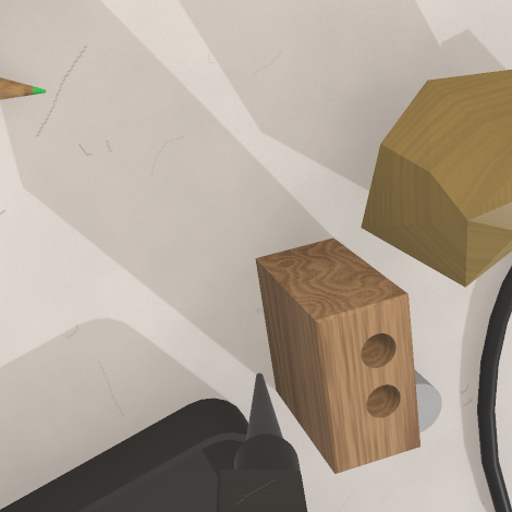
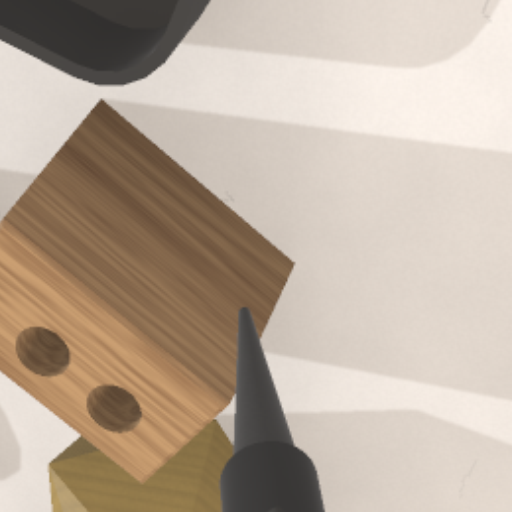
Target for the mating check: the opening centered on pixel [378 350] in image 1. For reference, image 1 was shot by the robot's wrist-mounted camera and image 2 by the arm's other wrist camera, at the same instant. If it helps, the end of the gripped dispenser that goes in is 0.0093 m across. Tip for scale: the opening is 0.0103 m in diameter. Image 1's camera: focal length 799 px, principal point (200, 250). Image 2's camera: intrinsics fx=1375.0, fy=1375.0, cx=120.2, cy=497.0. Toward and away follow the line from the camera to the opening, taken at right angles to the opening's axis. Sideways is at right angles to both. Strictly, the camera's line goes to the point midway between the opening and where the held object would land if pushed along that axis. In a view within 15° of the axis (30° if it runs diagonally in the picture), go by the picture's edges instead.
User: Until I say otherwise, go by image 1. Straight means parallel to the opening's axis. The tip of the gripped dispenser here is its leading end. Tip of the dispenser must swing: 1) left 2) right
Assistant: 1
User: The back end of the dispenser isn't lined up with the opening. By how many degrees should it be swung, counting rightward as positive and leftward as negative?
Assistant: +8°
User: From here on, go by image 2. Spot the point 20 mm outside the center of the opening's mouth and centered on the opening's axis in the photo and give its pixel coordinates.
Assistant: (75, 476)
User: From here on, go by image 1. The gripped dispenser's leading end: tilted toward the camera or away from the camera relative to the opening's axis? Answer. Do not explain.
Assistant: away
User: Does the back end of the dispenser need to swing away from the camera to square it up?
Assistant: Yes
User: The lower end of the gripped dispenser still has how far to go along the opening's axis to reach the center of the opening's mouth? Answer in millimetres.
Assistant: 2 mm
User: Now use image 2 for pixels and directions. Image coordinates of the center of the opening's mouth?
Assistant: (113, 409)
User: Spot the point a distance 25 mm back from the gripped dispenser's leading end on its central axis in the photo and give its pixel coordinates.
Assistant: (255, 389)
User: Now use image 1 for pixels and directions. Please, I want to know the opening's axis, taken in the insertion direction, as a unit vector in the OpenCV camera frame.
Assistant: [-0.25, -0.32, 0.91]
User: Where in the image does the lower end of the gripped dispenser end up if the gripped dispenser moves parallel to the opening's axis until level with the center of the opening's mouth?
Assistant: (257, 373)
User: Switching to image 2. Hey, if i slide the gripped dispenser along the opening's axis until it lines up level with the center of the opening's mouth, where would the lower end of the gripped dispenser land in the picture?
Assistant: (246, 307)
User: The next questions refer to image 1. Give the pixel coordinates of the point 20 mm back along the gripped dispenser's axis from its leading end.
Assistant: (261, 406)
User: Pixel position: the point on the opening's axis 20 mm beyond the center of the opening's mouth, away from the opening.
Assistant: (415, 385)
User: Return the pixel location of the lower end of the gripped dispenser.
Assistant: (259, 376)
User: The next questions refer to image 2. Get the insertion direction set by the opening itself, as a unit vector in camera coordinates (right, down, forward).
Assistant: [0.32, -0.61, 0.72]
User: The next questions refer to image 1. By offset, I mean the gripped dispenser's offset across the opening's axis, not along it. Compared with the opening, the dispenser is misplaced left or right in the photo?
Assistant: Left
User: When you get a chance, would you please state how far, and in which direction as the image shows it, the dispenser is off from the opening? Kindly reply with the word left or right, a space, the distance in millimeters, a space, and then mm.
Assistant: left 28 mm
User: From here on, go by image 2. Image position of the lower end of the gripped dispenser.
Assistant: (244, 312)
